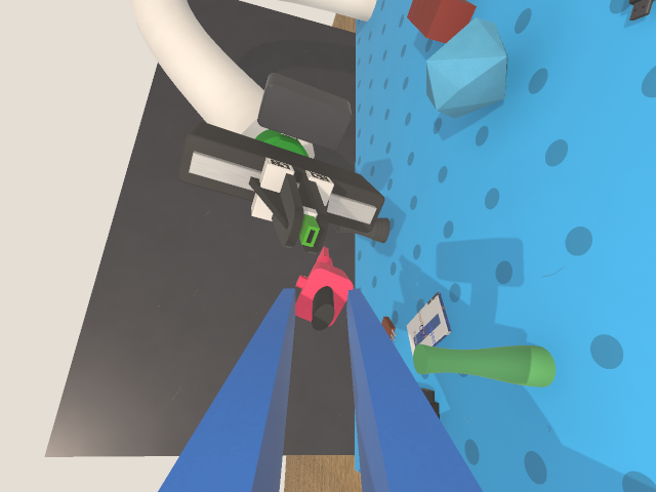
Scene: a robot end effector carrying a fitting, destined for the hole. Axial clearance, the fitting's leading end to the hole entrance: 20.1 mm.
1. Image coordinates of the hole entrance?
[310, 236]

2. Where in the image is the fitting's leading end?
[322, 253]

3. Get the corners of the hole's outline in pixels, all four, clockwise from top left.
[310, 229], [315, 230], [310, 243], [305, 242]

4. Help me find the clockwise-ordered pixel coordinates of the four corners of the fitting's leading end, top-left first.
[323, 245], [328, 248], [321, 261], [316, 259]

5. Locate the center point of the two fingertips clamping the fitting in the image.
[321, 298]

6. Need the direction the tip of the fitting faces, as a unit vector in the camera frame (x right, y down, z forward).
[-0.02, -0.37, 0.93]

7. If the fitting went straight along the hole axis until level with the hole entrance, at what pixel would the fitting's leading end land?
[314, 234]

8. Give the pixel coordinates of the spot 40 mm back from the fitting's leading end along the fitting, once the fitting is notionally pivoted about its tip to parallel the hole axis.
[345, 308]

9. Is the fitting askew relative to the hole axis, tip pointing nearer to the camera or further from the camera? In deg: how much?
further, 8°

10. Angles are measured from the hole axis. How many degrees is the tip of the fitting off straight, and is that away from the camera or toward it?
8°, away from the camera

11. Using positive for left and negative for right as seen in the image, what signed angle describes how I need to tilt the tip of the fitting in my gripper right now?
9°

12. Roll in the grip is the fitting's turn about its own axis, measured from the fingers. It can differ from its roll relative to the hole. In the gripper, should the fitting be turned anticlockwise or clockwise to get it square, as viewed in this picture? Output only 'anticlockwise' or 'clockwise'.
anticlockwise

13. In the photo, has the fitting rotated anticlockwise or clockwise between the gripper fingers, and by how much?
It has rotated 25° clockwise between the fingers.

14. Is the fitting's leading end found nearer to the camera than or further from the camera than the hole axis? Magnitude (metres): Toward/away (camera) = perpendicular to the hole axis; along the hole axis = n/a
nearer, 0.0002 m
